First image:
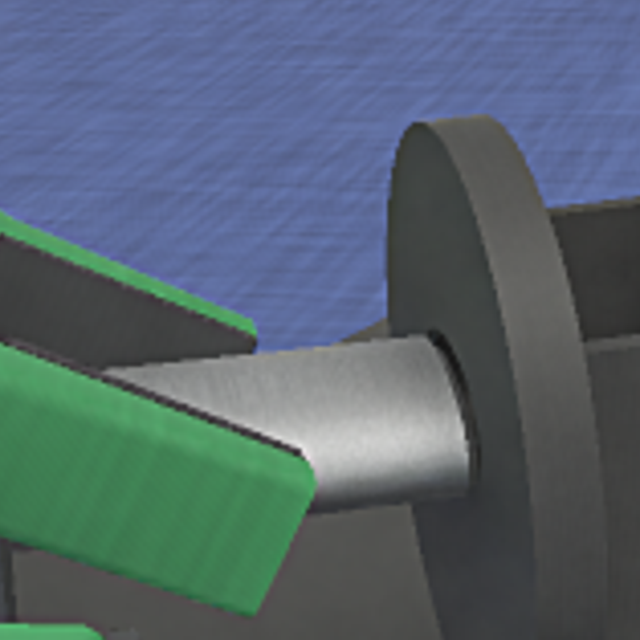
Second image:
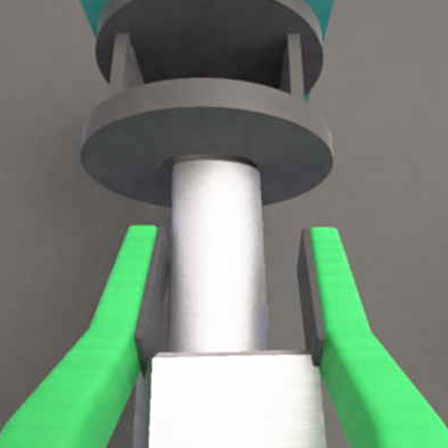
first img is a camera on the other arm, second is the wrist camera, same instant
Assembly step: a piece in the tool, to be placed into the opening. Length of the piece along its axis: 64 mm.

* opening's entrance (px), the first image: (450, 405)
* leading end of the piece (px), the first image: (451, 413)
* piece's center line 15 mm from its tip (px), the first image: (303, 430)
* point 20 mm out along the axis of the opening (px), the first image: (252, 433)
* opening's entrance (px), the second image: (207, 166)
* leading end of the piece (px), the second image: (216, 167)
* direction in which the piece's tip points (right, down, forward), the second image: [-0.04, -0.91, 0.42]
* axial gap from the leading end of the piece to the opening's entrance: 0.4 mm
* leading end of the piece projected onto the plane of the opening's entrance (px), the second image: (217, 166)
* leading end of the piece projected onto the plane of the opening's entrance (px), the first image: (455, 412)
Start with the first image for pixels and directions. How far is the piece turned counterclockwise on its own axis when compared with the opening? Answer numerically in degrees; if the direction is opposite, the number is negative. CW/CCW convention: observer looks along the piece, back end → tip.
-16
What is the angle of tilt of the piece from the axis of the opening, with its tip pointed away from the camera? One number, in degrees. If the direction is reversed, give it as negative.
+2
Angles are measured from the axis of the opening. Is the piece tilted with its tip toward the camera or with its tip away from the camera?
It's tilted 2° with its tip away from the camera.
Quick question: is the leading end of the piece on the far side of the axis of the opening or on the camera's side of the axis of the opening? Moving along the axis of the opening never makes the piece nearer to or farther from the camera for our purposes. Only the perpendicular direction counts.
camera's side
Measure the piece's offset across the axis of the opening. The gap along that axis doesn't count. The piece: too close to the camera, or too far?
Too close
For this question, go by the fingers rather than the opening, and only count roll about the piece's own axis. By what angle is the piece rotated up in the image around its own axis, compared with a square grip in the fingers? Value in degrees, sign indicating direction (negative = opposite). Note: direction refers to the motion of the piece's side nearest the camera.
-16
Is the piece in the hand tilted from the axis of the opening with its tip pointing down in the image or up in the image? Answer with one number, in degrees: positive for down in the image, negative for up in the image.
+1
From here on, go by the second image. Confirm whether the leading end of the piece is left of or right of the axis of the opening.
right
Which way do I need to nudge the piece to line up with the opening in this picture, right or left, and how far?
Left, 2.3 mm
